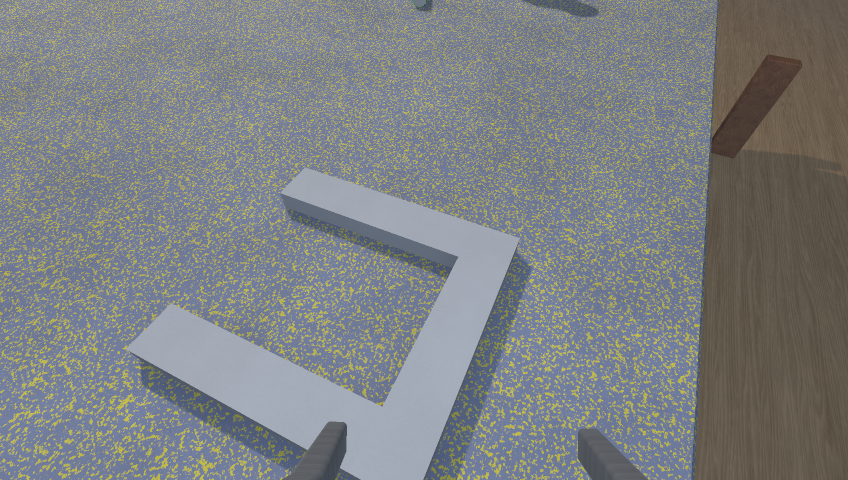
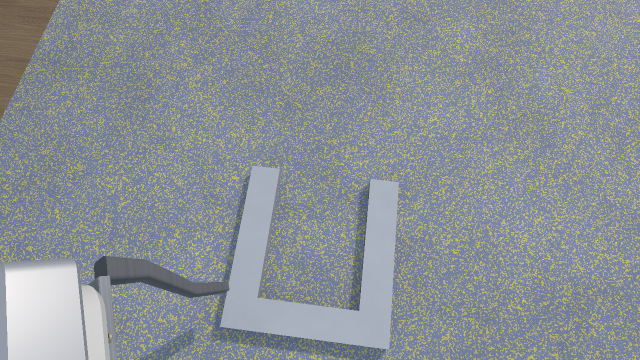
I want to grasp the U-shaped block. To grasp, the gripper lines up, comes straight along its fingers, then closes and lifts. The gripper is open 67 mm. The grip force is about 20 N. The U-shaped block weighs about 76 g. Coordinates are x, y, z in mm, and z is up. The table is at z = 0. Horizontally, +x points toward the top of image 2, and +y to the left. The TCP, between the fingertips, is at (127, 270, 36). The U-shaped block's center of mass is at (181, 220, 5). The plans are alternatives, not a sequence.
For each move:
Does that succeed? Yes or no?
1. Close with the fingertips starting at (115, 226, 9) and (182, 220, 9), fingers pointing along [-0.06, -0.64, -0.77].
Yes
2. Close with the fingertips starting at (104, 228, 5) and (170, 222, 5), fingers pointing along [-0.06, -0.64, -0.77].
Yes
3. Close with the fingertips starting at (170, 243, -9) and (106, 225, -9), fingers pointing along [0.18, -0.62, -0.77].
No
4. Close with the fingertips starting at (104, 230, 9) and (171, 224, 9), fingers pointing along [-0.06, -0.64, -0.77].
Yes
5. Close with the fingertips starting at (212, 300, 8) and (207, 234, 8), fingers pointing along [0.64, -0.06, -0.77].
Yes
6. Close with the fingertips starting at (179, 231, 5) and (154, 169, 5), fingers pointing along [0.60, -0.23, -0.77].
No
